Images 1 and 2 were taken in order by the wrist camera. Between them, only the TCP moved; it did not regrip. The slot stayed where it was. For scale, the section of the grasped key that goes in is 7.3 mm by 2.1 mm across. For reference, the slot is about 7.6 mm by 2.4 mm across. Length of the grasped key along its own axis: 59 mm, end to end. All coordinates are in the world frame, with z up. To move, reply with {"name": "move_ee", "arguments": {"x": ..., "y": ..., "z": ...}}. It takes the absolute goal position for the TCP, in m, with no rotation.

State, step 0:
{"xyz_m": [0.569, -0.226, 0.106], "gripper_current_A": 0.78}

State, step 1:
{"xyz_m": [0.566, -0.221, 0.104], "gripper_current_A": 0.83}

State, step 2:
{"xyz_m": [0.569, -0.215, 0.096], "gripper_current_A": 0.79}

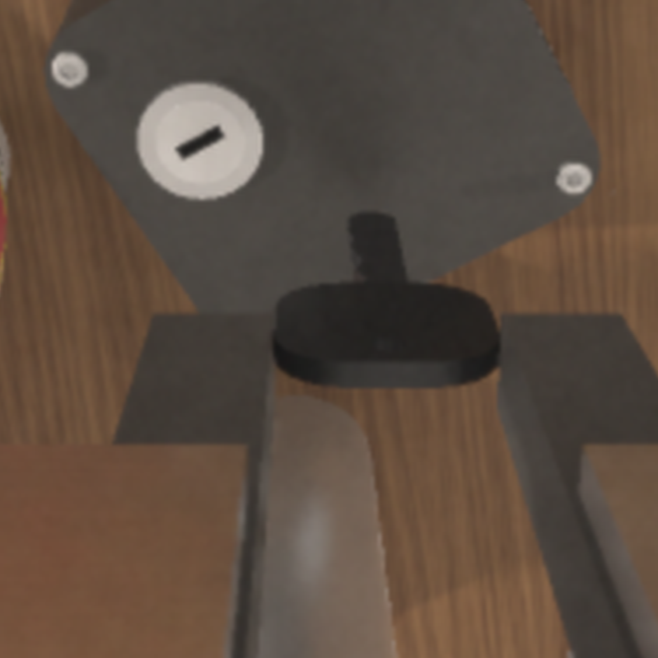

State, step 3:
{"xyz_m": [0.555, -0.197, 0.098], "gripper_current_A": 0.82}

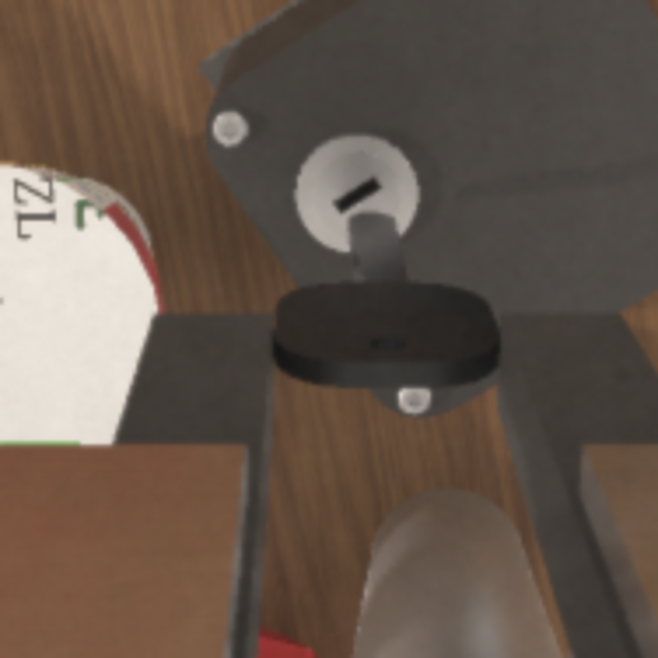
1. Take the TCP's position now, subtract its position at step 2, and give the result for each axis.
[-0.014, 0.018, 0.002]
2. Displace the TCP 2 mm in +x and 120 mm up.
{"name": "move_ee", "arguments": {"x": 0.557, "y": -0.197, "z": 0.218}}
